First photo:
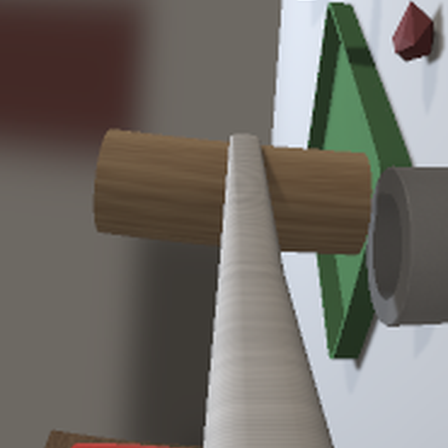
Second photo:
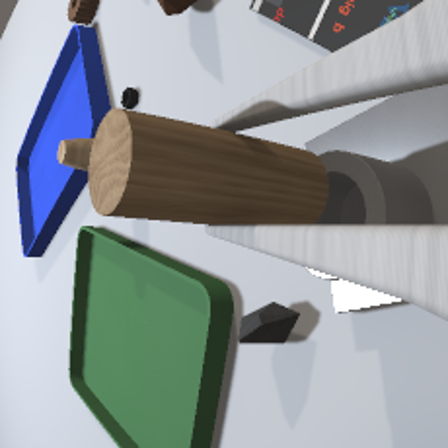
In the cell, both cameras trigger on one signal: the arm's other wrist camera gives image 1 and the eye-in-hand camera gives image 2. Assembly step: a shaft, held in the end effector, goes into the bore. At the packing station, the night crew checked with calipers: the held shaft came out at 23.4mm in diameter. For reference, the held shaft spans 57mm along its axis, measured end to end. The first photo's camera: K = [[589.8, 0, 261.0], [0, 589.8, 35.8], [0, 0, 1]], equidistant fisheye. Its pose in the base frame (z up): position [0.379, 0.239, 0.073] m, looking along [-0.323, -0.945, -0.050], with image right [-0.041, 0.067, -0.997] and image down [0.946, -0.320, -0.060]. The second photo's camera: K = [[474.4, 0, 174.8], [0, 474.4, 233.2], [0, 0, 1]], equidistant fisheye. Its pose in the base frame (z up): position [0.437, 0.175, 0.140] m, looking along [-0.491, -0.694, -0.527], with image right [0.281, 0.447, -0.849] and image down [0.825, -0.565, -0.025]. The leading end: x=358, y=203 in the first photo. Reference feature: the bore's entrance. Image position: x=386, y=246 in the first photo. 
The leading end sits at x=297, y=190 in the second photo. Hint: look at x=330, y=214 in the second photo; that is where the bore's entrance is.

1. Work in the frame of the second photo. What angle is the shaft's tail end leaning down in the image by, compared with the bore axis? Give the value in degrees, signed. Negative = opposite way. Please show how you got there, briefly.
Leading end at x=297, y=190
50 mm back along its center line: x=136, y=165
If it were straight, that would be at x=137, y=173
The difference has a component of 7.9 px up in the image
At about 4.53 px/mm, that's 7.9 / 4.53 = 1.7 mm
Its tail end leans asin(1.7 / 50) = 2° that way, so its leading end points down in the image
Answer: -2
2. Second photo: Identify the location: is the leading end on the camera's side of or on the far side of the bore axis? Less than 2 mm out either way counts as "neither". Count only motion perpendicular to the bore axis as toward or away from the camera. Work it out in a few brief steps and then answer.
The second photo: leading end at x=297, y=190, bore at x=330, y=214
The first photo: leading end at x=358, y=203, bore at x=386, y=246
Let g be the gap along the axis, d the offset away from the second photo's camera, and s the offset downward in the second photo
s ≈ -5.7 mm
In the second photo it looks 10.0 mm out along the axis: 0.64 g + 0.77 d + 0.03 s = 10.0
In the first photo it looks 6.3 mm out along the axis: 0.96 g + 0.2 d + 0.19 s = 6.3
Solving: g = 6.0 mm, d = 8.2 mm
Answer: Far side
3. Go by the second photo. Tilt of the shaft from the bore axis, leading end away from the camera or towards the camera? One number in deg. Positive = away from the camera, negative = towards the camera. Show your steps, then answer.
If it were straight, the shaft would be seen about 44° from end-on
It's seen about 45° from end-on
Its tail end leans 45 - 44 = 1° away from the camera, so its leading end points towards the camera
Answer: -1
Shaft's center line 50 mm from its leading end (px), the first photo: x=135, y=184
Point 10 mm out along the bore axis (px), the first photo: x=342, y=246
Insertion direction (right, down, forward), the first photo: [1.00, 0.06, 0.05]
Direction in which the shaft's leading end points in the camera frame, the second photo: [0.86, 0.06, 0.51]
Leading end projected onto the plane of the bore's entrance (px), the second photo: x=311, y=192
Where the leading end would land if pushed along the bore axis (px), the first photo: x=384, y=204
